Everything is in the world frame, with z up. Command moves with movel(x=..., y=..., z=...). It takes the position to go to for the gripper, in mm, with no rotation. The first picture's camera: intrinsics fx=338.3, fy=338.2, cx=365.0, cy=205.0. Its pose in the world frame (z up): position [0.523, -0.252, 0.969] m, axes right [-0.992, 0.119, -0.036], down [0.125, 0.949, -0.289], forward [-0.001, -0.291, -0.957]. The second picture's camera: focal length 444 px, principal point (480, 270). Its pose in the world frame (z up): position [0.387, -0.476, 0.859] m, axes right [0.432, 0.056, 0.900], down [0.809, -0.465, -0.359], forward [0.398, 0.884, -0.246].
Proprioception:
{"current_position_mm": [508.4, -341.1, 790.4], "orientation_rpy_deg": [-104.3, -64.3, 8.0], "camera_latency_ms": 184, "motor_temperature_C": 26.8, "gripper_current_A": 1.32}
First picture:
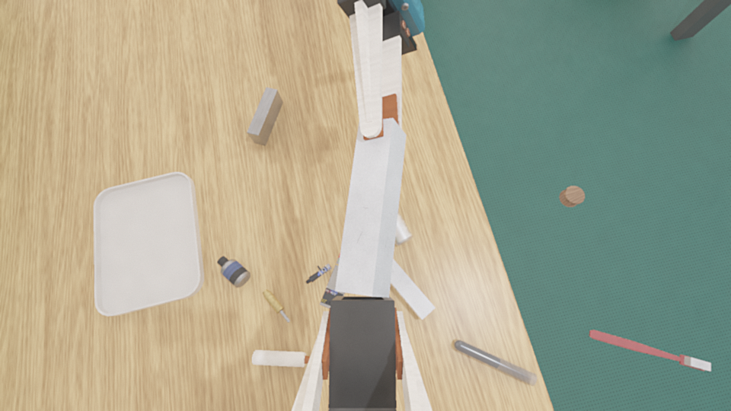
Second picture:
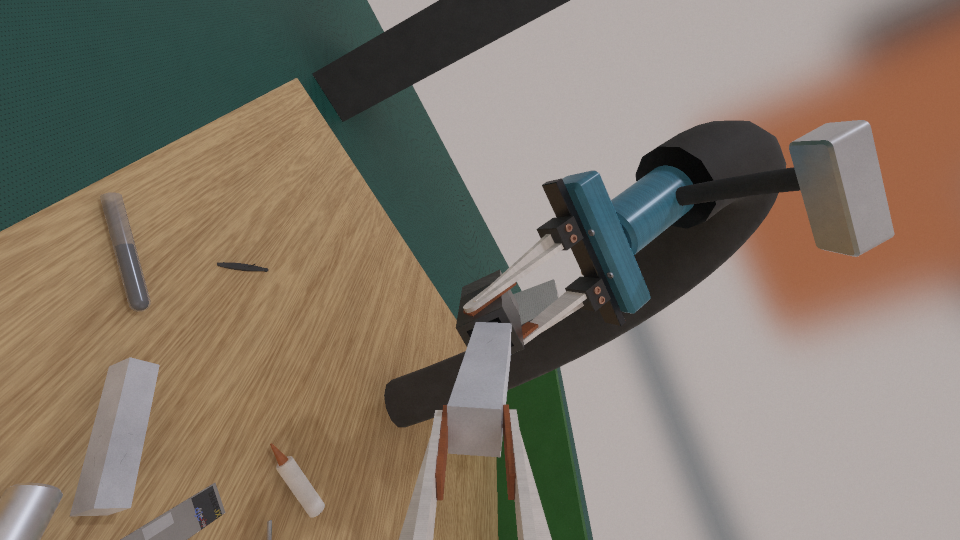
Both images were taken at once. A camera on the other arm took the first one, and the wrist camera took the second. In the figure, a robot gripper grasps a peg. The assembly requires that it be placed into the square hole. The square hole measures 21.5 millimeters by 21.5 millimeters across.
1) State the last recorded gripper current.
1.32 A
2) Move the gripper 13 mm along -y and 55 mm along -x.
movel(x=453.4, y=-354.1, z=790.4)
